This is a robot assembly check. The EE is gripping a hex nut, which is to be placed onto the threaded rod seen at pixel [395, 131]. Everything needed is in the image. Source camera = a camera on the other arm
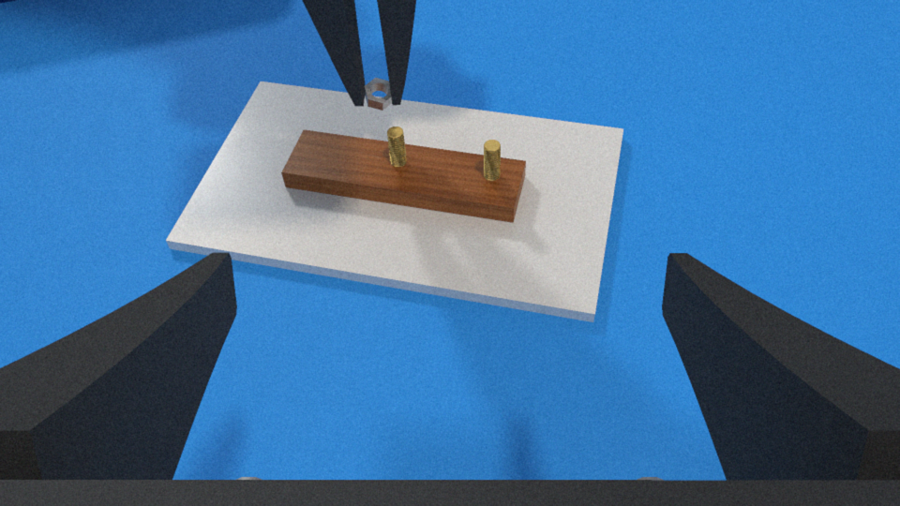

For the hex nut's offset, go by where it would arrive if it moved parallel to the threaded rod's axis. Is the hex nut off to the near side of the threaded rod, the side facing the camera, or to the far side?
far
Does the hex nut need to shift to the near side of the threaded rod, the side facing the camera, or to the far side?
near
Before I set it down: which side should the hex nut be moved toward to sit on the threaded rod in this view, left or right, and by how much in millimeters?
Right, 4.2 millimeters
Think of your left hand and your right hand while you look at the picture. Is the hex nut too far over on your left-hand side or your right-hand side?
It's too far over on the left-hand side.
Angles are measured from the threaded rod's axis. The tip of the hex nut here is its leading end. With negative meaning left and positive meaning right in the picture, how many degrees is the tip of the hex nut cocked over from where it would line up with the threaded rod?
-6°
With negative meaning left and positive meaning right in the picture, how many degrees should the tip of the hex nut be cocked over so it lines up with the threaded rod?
6°
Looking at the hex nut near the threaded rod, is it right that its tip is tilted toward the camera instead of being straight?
No
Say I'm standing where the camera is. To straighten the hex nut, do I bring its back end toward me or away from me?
Away
